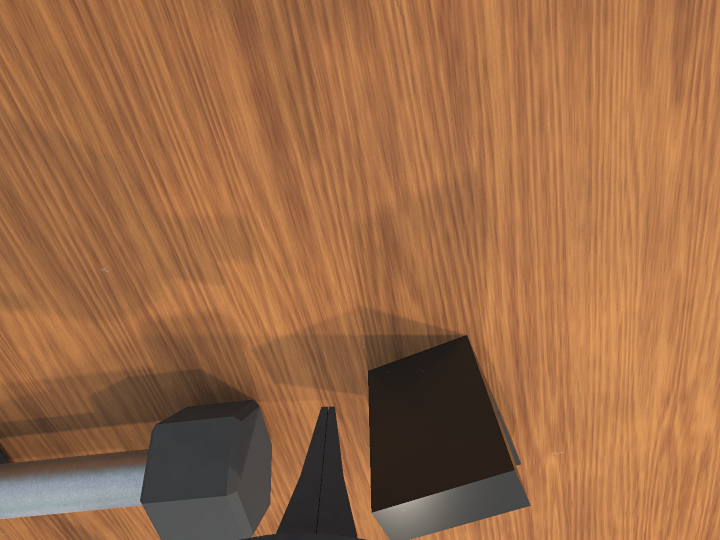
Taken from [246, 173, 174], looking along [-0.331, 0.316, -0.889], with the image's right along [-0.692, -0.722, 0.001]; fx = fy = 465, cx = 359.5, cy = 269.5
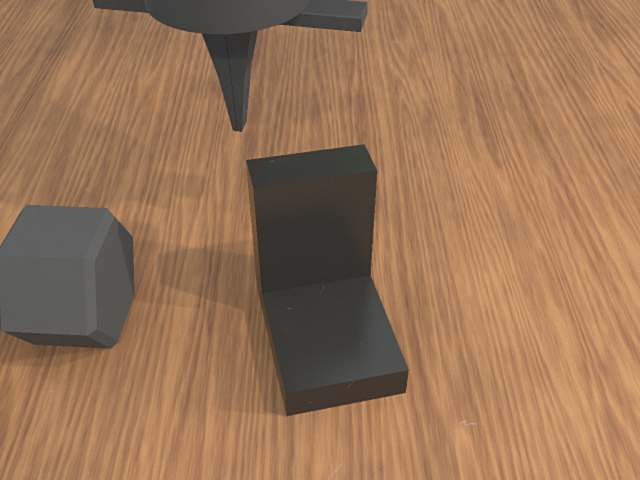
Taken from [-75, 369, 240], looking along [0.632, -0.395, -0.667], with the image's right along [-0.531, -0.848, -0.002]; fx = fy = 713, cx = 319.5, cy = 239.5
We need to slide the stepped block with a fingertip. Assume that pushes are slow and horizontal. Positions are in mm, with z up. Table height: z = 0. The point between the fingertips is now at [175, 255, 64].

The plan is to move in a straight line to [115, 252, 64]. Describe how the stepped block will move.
It slides along with almost no turn.

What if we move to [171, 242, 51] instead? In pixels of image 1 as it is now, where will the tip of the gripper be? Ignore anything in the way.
[365, 372]

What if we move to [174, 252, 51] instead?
[339, 381]

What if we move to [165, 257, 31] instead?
[348, 367]
